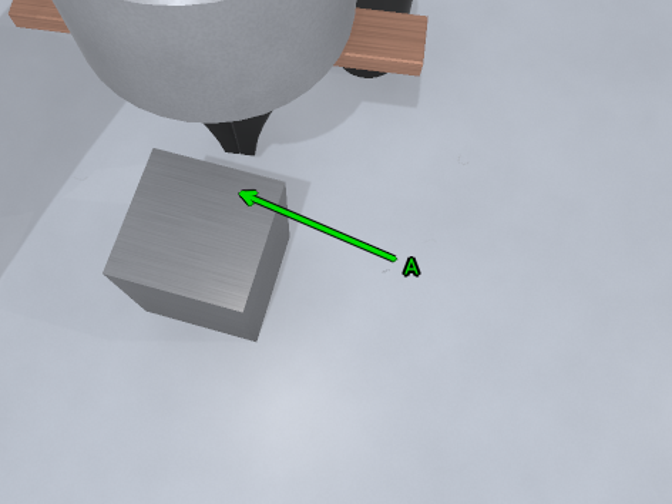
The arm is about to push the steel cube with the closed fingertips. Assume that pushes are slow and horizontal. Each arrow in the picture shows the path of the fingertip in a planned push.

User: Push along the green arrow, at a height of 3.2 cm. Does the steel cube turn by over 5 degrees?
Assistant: Yes
